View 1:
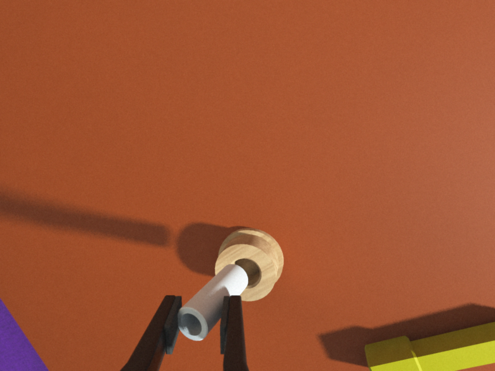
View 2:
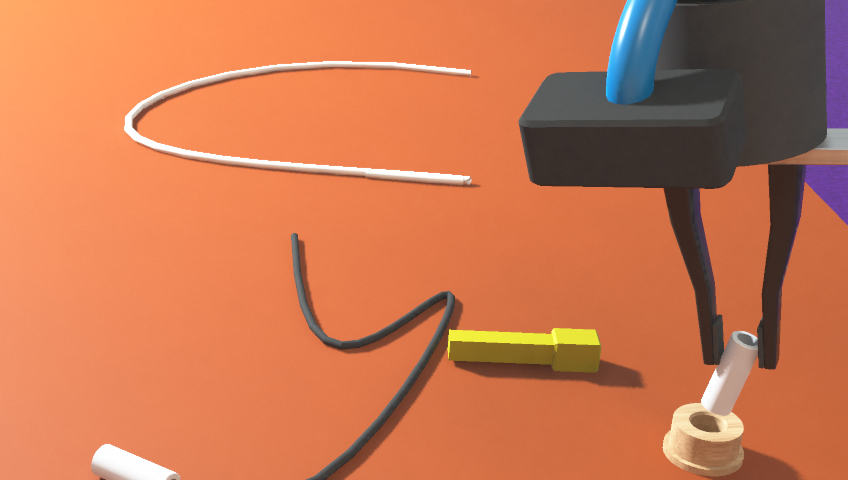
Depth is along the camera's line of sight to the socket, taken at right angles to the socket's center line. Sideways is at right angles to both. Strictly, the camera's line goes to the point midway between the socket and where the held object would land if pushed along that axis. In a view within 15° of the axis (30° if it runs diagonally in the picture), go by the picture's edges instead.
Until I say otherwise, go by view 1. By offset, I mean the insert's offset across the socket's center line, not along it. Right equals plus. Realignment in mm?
3.1 mm
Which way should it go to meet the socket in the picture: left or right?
Right
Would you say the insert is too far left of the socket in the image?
Yes
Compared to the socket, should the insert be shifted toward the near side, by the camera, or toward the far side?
Toward the far side, 1.9 mm.
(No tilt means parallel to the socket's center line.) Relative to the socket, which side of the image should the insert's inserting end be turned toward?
Left
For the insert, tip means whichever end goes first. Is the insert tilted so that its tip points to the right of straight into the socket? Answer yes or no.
yes
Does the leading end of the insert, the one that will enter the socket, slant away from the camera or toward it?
toward
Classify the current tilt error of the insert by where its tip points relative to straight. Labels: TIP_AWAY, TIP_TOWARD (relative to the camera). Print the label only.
TIP_TOWARD
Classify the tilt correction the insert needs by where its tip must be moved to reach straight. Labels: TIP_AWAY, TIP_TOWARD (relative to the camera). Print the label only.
TIP_AWAY
